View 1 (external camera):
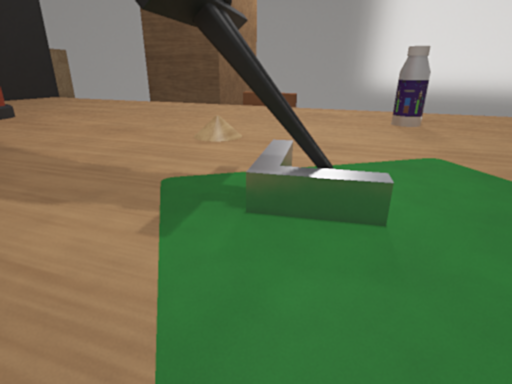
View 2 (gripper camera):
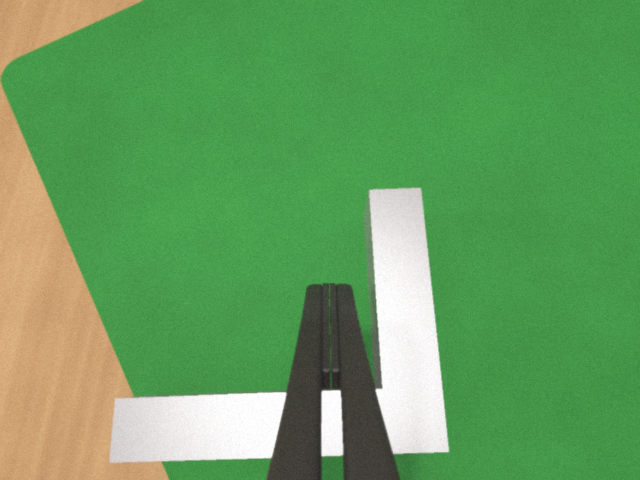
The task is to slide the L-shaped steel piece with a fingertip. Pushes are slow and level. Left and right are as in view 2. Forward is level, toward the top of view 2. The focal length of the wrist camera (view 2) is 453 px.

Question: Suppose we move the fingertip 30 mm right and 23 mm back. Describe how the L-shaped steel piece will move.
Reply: It slides, and turns clockwise by about 20° (seen from above).

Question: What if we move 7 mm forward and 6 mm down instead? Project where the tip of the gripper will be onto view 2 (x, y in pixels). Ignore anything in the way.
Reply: [329, 272]

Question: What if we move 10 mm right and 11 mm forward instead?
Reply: [359, 256]

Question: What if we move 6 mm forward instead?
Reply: [329, 272]

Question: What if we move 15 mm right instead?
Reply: [377, 290]

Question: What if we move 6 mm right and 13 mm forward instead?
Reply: [346, 251]

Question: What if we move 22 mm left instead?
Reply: [259, 290]

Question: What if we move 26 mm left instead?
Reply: [245, 291]
